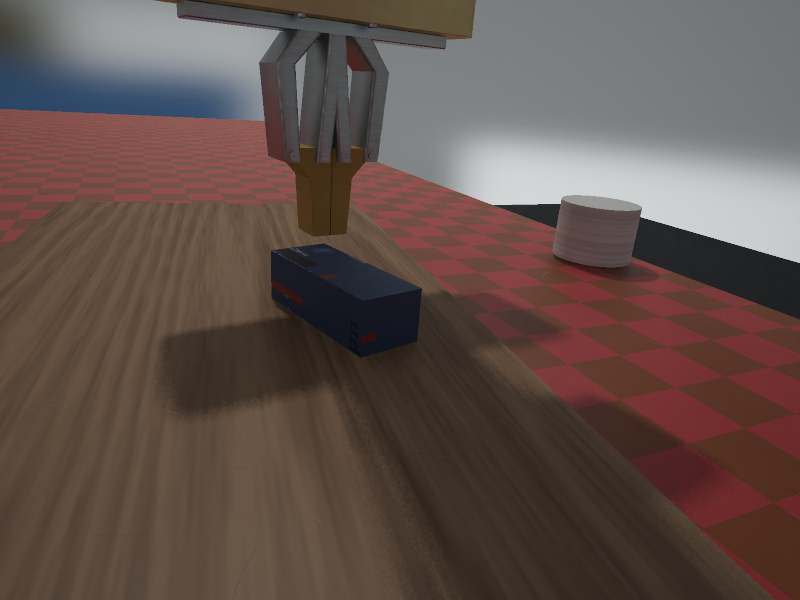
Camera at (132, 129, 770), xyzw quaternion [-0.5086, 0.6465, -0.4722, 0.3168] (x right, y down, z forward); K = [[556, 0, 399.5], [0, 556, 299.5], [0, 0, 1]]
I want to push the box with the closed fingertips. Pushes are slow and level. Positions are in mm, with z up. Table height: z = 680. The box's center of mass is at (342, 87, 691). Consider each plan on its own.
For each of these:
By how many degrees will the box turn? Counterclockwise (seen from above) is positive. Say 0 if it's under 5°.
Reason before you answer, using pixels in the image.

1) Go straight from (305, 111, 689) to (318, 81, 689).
Center of mass: (340, 293)
Path: (289, 337) to (365, 319)
Looking along the push, its line passes 24 mm right of the center of mass.
Pushing on the right turns it counterclockwise.
Answer: 26

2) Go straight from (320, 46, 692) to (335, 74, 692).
Center of mass: (340, 293)
Path: (452, 305) to (374, 294)
The line of the push goes through the center of mass.
The fingertip meets that side 50° from head-on, so it slides along it, and the force ends up left of the center of mass.
That turns it clockwise.
Answer: -11

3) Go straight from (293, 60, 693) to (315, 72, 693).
Center of mass: (340, 293)
Path: (444, 334) to (393, 310)
Looking along the push, its line passes 1 mm right of the center of mass.
That leaves almost no lever to turn it.
Answer: 0
